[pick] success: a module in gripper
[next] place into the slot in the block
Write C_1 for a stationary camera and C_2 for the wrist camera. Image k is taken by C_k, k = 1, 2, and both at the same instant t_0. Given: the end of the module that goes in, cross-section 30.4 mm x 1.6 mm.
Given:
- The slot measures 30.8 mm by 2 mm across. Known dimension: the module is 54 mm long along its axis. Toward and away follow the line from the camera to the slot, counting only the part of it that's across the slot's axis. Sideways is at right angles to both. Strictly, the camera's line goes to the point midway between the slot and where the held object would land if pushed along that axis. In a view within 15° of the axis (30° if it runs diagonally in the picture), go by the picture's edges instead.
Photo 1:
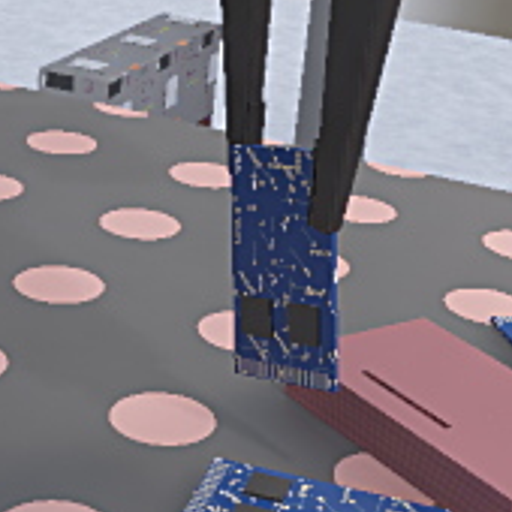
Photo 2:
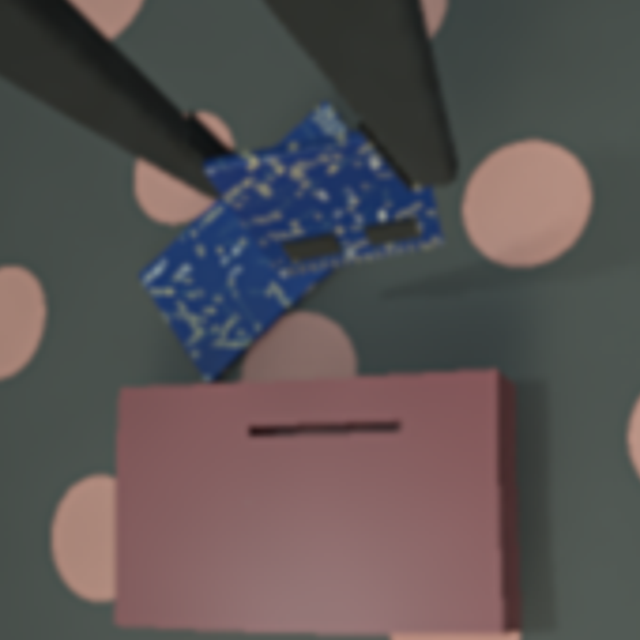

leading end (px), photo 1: (285, 382)
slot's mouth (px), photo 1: (404, 398)
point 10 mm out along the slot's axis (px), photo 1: (410, 360)
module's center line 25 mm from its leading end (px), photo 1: (283, 274)
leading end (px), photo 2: (361, 256)
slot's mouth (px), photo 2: (322, 429)
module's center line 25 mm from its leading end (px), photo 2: (341, 212)
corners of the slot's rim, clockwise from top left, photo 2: (248, 426), (401, 420), (401, 431), (248, 437)
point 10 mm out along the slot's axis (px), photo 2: (298, 419)
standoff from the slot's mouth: 6.2 mm
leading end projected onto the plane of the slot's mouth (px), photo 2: (374, 266)
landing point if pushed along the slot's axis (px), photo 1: (282, 406)
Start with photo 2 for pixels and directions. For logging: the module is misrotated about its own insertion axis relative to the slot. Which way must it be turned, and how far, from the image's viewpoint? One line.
clockwise 11 degrees
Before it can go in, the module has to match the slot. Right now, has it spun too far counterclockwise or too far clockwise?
counterclockwise
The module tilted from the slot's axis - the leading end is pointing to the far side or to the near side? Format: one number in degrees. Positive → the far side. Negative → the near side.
13
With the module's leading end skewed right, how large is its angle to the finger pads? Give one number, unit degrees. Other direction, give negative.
-15
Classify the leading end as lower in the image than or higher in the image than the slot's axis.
higher
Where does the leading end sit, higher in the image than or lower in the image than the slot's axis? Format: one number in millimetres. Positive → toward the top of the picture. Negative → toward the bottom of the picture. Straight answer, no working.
30.3
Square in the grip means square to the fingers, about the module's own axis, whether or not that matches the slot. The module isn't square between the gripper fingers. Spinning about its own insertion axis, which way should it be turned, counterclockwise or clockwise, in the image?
clockwise
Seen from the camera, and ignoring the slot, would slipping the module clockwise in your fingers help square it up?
Yes
